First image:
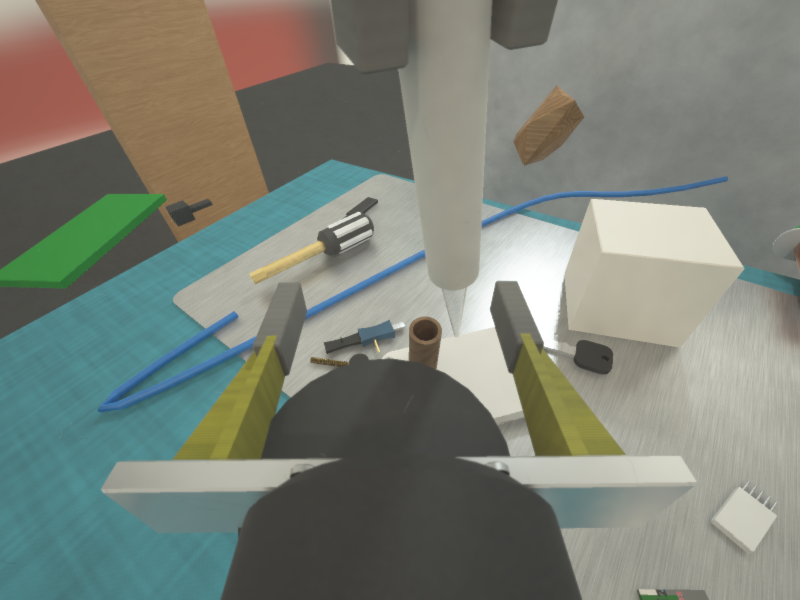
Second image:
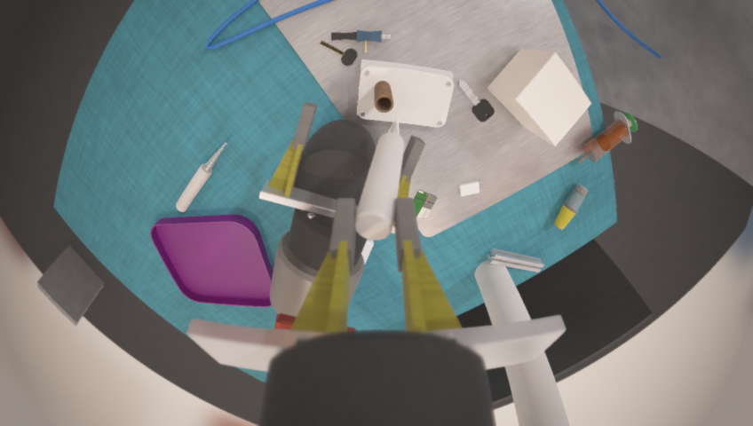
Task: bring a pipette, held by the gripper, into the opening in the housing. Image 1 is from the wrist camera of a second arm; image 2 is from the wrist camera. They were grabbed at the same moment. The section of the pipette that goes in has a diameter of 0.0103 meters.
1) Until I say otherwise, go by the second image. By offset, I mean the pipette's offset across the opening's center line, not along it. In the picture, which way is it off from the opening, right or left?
right
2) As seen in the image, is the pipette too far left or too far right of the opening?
Too far right
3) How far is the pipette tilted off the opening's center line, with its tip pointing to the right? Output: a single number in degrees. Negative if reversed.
9
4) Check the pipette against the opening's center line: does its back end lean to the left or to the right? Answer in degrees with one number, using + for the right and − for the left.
-9
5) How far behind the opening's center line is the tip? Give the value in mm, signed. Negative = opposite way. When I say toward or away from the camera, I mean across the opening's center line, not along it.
12
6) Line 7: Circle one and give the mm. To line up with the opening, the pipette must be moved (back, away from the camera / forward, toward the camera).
Forward, toward the camera, 12 mm
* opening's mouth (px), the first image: [425, 330]
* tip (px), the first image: [456, 335]
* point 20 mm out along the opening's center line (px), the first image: [427, 302]
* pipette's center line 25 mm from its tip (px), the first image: [454, 302]
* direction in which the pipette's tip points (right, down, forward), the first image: [0.16, 0.56, 0.82]
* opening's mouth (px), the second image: [384, 103]
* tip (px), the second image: [397, 118]
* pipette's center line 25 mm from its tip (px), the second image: [394, 131]
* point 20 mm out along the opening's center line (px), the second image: [385, 112]
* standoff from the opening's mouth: 5 mm
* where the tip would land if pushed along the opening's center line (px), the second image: [396, 116]
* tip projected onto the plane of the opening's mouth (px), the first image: [455, 341]
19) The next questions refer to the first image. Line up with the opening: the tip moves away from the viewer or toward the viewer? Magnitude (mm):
3 mm away
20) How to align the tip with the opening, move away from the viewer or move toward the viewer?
away
